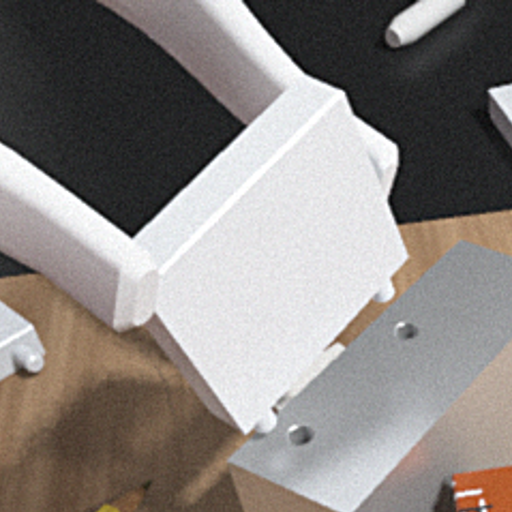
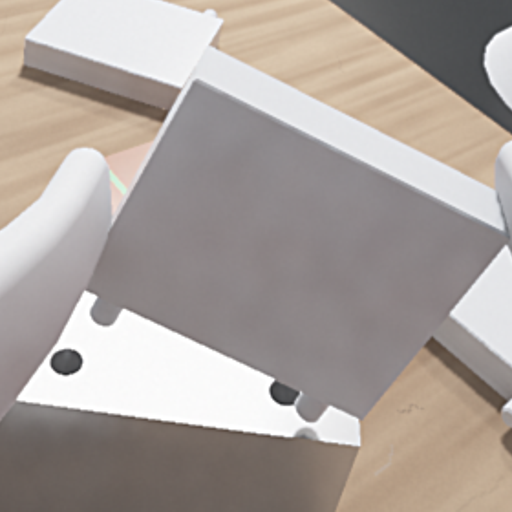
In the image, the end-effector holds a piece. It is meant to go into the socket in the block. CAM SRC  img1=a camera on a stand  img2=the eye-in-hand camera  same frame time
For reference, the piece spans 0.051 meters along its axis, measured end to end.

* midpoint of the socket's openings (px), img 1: (355, 380)
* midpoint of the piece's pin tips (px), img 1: (326, 358)
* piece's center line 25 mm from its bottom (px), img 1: (282, 279)
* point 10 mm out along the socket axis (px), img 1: (348, 343)
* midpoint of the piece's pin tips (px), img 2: (205, 365)
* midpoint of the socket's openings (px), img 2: (176, 377)
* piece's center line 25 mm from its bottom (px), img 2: (274, 263)
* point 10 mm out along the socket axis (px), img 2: (186, 336)
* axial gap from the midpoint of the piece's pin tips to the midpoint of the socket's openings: 7.7 mm
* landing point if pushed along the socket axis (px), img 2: (197, 396)
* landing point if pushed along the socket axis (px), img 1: (332, 386)
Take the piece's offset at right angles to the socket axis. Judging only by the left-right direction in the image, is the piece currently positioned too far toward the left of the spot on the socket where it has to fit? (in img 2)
No
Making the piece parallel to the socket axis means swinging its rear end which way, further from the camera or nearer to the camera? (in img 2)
nearer
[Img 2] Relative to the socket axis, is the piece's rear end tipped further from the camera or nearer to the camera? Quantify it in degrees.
2° further
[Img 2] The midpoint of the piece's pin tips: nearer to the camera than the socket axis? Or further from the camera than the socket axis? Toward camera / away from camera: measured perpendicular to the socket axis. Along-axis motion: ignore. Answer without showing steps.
nearer
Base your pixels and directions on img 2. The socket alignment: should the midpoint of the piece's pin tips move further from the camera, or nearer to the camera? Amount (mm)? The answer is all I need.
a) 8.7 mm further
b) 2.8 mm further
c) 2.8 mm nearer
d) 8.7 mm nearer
b
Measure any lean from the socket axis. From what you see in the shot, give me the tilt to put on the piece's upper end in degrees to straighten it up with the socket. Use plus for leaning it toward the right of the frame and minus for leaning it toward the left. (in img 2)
-15°
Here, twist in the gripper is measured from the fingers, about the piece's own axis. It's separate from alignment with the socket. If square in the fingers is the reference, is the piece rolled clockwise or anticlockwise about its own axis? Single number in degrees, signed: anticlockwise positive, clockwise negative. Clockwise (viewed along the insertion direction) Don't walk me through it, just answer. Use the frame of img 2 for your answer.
-7
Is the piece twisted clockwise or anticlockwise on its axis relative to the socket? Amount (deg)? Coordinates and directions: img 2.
7° clockwise
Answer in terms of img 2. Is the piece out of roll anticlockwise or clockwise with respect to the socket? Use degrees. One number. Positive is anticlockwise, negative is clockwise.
-7
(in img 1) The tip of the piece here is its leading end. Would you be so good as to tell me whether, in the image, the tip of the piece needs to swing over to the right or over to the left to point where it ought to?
It needs to swing 10° over to the left.
